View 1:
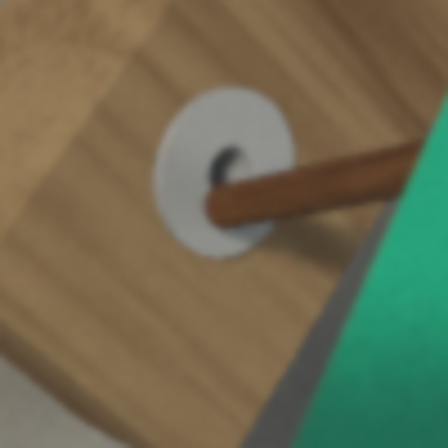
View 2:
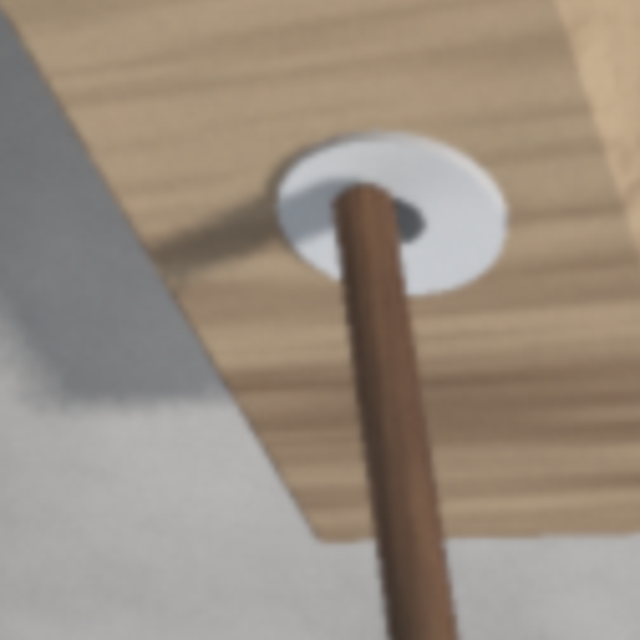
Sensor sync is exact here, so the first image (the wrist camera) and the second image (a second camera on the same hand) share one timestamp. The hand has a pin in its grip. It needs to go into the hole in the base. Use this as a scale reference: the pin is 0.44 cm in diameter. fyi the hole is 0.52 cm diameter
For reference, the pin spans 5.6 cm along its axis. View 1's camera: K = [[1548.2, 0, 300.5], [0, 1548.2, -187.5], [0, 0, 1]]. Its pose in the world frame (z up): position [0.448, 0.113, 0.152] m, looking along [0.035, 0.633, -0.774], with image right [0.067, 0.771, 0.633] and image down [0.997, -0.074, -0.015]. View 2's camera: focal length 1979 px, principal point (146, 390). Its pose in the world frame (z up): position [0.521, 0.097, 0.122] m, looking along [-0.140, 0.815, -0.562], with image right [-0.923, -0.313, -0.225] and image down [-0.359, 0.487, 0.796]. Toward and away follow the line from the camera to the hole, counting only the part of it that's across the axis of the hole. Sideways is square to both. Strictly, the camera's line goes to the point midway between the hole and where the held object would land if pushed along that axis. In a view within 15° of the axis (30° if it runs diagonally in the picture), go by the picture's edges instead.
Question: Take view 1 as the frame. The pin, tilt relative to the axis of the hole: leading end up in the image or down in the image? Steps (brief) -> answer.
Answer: Leading end at (220, 207)
30 mm back along its center line: (411, 169)
If it were straight, that would be at (433, 273)
The difference has a component of 93.7 px up in the image
At about 12.31 px/mm, that's 93.7 / 12.31 = 7.6 mm
Its back end leans asin(7.6 / 30) = 15° that way, so its leading end points down in the image
Answer: Down

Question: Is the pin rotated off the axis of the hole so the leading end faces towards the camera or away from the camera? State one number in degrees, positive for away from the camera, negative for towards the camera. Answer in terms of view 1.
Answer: +8

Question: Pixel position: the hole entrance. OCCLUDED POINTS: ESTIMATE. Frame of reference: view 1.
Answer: (229, 172)

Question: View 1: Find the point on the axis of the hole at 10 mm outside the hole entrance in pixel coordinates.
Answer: (293, 189)

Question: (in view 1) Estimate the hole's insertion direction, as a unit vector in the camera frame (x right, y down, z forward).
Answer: [-0.63, 0.01, 0.77]

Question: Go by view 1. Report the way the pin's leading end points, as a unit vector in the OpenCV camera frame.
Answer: [-0.57, 0.30, 0.76]

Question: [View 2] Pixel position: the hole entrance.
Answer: (389, 221)

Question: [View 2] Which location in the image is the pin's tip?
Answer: (361, 198)

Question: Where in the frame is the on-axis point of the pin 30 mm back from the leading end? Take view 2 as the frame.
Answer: (415, 580)

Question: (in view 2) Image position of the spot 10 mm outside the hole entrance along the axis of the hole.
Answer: (367, 329)

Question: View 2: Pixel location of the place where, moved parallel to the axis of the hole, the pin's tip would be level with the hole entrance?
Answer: (363, 191)

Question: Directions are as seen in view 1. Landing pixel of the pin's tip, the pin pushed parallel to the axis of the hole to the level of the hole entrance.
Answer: (216, 206)

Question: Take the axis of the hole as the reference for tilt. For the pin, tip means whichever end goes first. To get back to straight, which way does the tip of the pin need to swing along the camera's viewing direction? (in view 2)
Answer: Away from the camera

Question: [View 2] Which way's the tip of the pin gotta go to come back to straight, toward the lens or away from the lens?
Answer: Away
